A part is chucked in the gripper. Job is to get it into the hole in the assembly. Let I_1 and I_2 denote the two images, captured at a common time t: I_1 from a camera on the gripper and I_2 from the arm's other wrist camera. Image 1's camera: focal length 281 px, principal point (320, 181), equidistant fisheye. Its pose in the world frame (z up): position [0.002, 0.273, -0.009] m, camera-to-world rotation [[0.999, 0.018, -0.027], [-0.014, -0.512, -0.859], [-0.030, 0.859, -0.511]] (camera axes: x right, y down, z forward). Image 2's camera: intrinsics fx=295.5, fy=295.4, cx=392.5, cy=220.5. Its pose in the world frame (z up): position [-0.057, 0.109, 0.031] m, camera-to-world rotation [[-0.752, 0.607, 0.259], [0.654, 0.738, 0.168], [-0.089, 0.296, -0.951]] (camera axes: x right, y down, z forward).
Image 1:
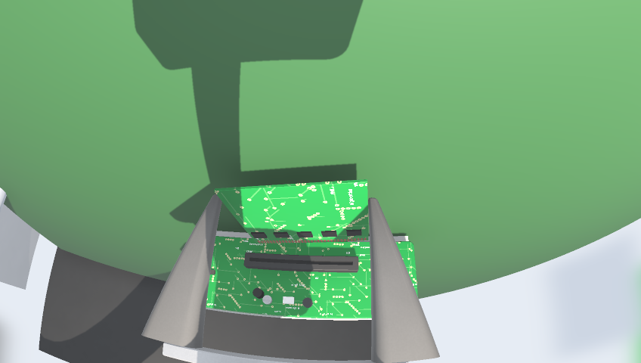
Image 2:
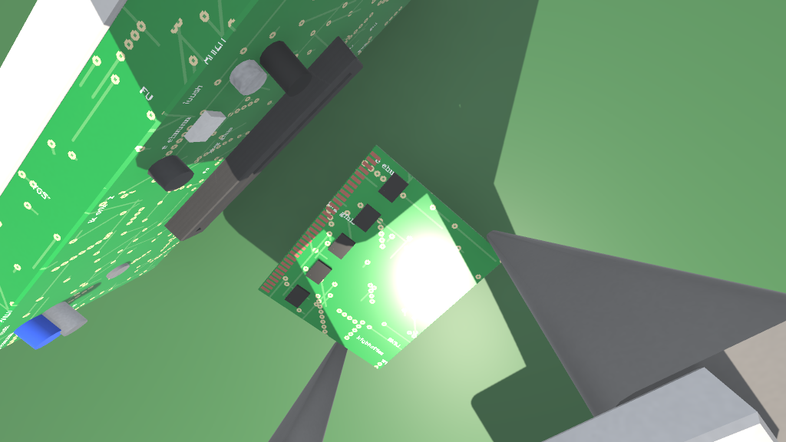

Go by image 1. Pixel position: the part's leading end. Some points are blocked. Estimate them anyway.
(310, 241)

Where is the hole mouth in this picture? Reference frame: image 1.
(300, 262)

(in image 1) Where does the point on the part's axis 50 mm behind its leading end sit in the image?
(290, 197)

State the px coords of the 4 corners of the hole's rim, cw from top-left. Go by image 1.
(250, 257), (352, 261), (352, 265), (249, 261)

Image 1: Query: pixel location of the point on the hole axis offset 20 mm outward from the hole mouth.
(297, 254)

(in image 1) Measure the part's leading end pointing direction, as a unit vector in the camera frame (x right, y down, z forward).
[0.15, 0.58, 0.80]

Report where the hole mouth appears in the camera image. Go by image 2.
(266, 159)

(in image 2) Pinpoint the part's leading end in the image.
(311, 223)

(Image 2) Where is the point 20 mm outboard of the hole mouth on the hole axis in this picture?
(312, 208)

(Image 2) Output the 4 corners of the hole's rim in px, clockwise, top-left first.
(348, 73), (350, 75), (201, 228), (196, 230)

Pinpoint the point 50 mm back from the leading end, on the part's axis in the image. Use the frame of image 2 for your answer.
(418, 303)

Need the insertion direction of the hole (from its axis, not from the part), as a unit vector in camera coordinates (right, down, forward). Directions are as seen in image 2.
[-0.65, -0.74, -0.17]

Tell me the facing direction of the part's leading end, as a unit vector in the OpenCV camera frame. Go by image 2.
[-0.76, -0.61, -0.21]

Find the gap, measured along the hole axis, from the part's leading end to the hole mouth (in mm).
23.1 mm

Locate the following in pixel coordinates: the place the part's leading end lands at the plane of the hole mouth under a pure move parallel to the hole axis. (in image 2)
(263, 172)

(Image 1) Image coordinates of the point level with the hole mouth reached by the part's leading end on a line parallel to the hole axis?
(311, 252)

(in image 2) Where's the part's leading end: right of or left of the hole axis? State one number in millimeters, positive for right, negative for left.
-3.6

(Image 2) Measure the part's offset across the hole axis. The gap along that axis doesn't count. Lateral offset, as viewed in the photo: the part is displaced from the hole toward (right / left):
Left

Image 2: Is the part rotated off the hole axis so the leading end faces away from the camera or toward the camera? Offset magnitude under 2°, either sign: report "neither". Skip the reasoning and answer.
neither

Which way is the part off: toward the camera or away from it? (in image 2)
Away from the camera, 10.0 mm.

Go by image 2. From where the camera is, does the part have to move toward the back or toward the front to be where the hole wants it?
front

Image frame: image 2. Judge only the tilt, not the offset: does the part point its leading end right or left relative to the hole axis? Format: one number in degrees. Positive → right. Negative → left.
-9.6

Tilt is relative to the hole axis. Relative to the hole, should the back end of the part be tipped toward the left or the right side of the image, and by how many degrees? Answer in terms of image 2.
Toward the left side, 9.6 degrees
